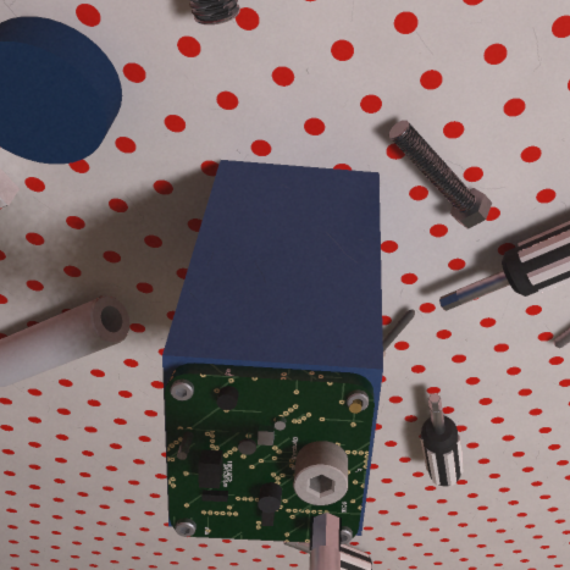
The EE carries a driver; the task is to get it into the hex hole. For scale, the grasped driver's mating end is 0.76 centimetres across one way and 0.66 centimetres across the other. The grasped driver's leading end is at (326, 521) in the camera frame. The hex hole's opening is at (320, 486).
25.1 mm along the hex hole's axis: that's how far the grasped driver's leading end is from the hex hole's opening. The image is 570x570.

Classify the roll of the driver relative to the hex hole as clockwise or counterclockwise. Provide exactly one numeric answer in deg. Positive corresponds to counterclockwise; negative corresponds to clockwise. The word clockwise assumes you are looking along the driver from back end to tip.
+3
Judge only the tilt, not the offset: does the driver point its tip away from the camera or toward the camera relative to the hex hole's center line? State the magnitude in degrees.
0 degrees
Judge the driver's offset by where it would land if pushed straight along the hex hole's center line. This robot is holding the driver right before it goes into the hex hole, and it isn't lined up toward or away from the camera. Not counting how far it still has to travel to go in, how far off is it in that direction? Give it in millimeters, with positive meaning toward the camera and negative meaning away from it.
+15 mm
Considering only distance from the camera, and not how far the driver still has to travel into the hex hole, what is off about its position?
It is too close to the camera
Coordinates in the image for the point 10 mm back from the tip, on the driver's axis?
(325, 556)
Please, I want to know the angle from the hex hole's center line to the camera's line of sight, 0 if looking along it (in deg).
47 degrees
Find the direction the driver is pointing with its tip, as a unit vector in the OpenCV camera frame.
[-0.03, -0.39, 0.92]
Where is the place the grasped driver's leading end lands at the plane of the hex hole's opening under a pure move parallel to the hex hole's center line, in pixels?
(328, 449)
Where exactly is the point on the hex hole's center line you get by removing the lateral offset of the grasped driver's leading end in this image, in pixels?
(317, 560)
